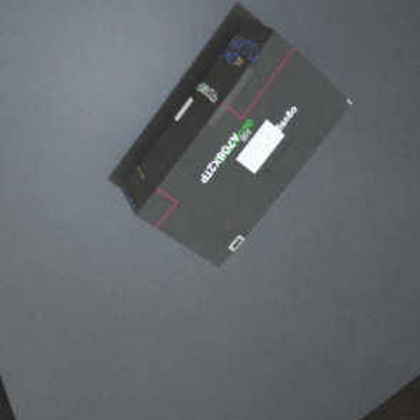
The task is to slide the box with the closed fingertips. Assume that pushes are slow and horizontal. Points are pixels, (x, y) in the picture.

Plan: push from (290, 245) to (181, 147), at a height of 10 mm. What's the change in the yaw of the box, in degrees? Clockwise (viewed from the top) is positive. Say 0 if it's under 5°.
49
